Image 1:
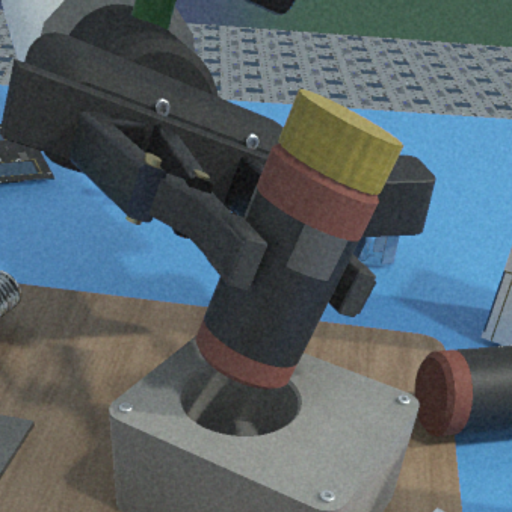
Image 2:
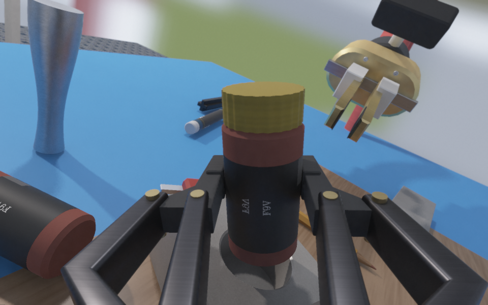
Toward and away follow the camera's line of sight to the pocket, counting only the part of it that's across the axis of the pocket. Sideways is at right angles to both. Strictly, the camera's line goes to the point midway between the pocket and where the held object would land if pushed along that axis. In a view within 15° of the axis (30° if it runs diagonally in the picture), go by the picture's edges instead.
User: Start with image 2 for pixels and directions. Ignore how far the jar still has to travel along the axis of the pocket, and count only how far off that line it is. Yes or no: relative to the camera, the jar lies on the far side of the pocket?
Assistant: No

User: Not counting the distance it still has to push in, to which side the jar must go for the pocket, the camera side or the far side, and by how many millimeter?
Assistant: To the far side, 3.4 mm.

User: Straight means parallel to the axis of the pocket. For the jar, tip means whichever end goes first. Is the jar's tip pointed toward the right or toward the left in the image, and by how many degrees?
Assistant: Toward the right, 20°

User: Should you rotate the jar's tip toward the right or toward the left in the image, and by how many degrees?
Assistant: Toward the left, 20°

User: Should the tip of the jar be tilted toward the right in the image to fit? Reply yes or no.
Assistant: no
